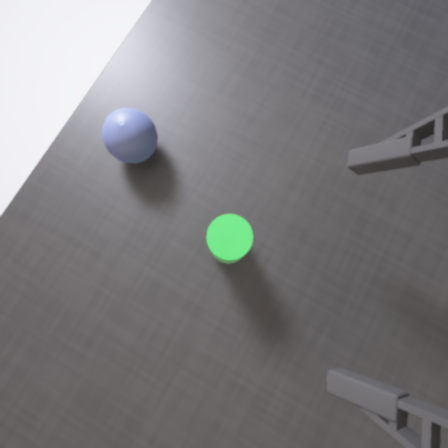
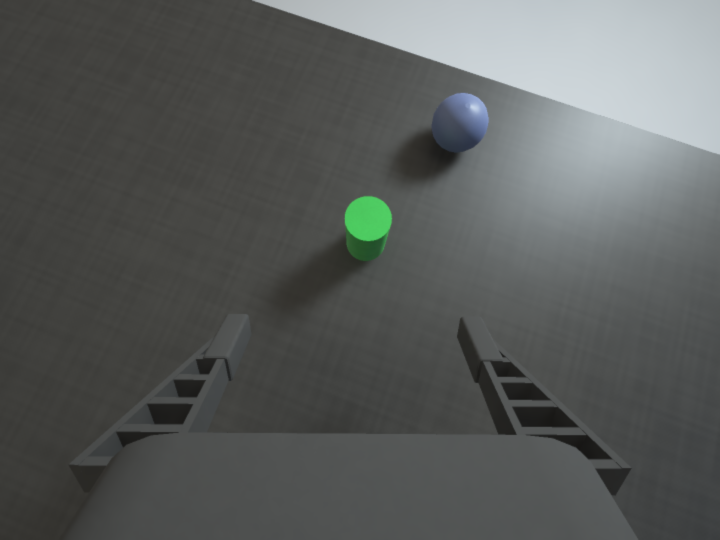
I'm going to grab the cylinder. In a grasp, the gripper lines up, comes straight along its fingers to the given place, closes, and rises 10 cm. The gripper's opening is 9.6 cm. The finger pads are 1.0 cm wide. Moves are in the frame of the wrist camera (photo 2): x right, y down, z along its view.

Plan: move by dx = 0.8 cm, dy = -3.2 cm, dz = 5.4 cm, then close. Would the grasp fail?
Yes

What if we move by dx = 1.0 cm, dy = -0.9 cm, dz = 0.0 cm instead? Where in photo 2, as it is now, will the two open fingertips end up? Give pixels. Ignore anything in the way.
(271, 304) and (479, 306)

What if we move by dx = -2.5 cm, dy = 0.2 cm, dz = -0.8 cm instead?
(188, 333) and (407, 335)

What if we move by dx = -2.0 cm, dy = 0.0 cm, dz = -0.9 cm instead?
(198, 328) and (418, 330)
